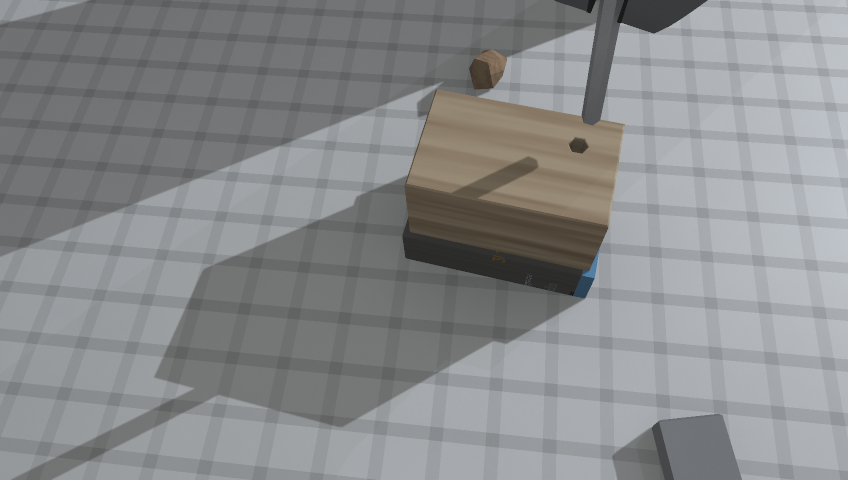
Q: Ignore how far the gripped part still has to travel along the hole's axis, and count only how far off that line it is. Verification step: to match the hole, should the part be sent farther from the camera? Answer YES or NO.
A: NO
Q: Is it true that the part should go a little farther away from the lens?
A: No
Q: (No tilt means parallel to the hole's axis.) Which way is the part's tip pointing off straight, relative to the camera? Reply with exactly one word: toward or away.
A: away
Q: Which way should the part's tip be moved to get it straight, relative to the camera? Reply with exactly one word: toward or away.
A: toward
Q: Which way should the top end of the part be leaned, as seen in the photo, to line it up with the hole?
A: Right
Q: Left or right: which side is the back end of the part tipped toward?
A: Left
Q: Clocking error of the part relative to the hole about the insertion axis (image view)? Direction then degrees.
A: CW 9.7 deg
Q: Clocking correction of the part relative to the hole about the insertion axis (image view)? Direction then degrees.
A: CCW 9.7 deg
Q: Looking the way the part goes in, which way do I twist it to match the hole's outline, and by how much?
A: Counterclockwise, 9.7°
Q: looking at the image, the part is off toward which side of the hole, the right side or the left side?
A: the right side
